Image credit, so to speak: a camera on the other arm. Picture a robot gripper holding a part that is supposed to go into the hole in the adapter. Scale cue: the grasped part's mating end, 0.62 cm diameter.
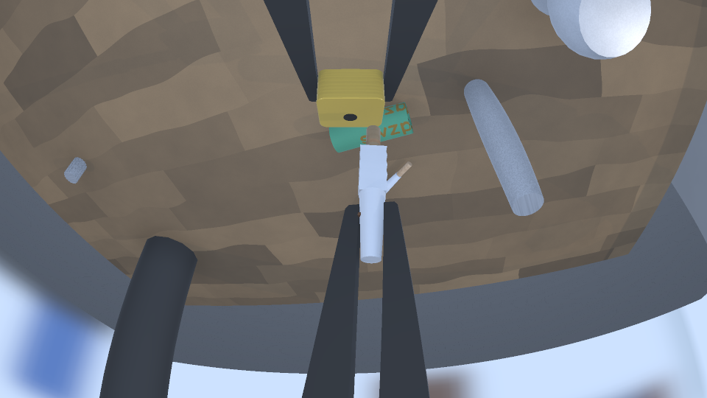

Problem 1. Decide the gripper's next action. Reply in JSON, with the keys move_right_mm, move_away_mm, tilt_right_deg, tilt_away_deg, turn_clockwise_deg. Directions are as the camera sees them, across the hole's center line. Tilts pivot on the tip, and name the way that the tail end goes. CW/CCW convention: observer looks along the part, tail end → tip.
{"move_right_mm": -10.2, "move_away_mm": 2.7, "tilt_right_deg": 2, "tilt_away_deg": 13, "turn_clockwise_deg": 0}
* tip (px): (373, 129)
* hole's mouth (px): (350, 117)
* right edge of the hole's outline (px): (357, 117)
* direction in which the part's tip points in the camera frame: [0.05, -0.86, 0.51]
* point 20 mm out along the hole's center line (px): (350, 156)

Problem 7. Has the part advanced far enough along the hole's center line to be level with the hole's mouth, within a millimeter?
no
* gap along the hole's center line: 8.2 mm
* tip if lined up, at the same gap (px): (350, 132)
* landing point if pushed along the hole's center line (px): (372, 113)
